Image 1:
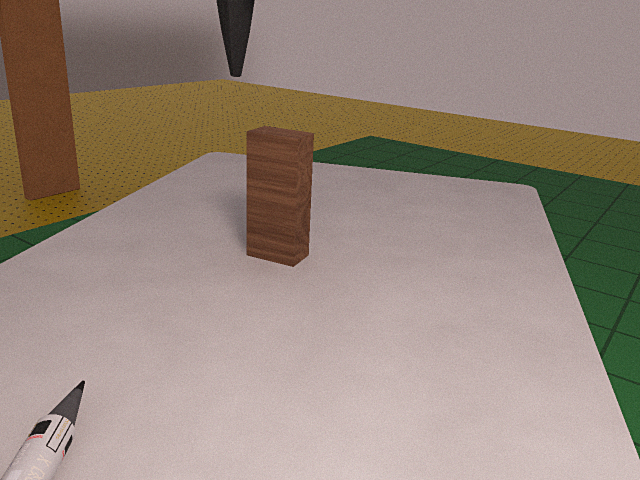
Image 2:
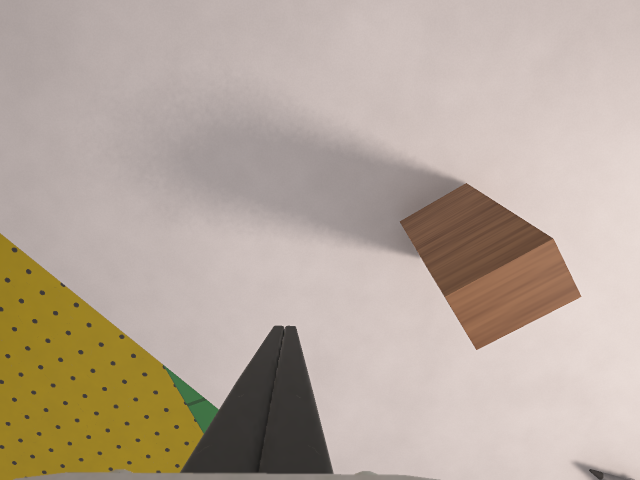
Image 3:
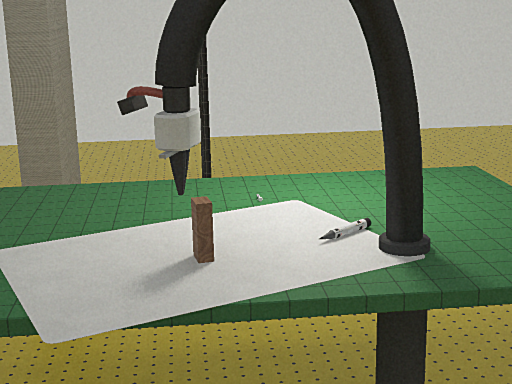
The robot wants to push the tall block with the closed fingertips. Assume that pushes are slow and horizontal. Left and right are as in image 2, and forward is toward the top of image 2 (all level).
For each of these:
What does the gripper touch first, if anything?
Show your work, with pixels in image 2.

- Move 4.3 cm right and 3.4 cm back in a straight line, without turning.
Path of the gripper's tip: (285, 334) to (413, 422)
Height above the table: 13.6 cm to 13.6 cm
Nothing is in the way.
Answer: Nothing
